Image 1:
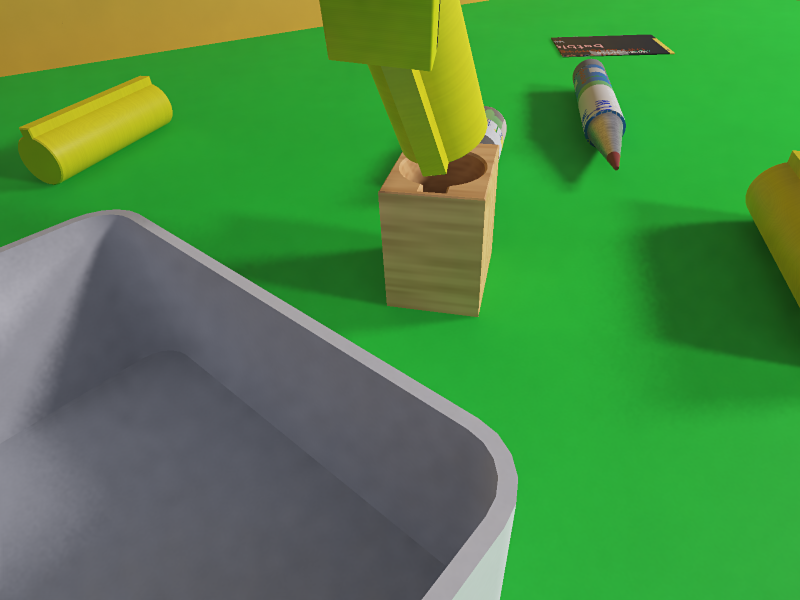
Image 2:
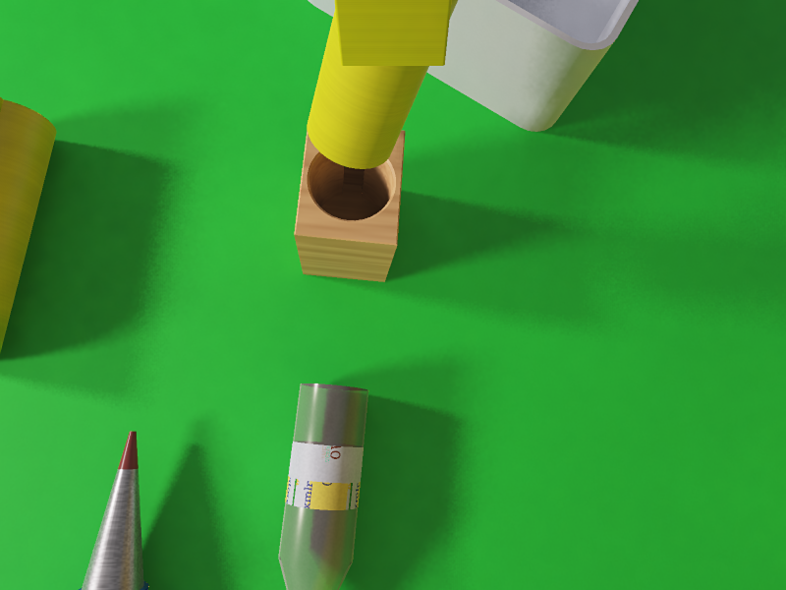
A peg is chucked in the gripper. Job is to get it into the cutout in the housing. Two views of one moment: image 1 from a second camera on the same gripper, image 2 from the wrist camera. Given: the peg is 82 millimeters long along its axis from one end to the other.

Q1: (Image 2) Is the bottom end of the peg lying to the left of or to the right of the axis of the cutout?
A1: Left
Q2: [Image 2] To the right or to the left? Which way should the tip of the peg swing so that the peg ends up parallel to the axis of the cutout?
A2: Right
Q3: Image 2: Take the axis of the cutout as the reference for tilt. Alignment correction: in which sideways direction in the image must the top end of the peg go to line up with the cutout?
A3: Left
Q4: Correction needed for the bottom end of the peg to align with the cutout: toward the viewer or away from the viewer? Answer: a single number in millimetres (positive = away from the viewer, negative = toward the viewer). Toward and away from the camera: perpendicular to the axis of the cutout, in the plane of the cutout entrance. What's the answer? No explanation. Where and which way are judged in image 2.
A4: -6.8
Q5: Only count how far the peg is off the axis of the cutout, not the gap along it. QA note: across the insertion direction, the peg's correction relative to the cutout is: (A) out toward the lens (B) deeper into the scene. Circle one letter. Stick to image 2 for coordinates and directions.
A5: A
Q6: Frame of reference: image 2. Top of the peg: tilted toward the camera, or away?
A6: Away
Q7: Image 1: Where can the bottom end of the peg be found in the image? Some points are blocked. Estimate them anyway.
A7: (443, 135)
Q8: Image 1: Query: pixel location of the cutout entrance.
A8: (442, 166)
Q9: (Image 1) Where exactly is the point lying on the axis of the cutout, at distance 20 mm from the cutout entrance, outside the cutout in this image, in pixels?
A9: (443, 97)
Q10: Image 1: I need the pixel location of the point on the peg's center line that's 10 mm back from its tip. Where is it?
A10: (434, 104)
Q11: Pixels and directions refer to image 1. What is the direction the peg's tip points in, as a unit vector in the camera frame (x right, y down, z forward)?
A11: [0.31, 0.55, 0.77]
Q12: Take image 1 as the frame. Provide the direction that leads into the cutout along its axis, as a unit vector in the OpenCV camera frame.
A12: [0.05, 0.78, 0.62]
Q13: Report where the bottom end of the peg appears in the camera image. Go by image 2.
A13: (350, 137)
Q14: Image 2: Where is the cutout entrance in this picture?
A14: (351, 180)
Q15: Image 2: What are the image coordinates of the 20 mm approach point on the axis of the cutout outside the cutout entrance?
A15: (354, 145)
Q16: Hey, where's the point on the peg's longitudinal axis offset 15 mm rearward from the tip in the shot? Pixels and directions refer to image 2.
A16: (365, 93)
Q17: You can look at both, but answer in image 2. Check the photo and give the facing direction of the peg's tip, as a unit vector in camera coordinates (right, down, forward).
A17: [-0.32, 0.51, 0.80]
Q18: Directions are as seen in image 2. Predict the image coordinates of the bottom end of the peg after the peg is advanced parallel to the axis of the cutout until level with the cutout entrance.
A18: (349, 159)
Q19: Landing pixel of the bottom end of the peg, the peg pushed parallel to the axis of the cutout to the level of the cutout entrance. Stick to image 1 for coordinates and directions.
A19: (443, 176)
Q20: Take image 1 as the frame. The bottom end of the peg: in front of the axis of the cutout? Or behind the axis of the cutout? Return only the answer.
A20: In front
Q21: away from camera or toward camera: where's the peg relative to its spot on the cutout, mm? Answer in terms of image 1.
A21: toward camera, 6.9 mm
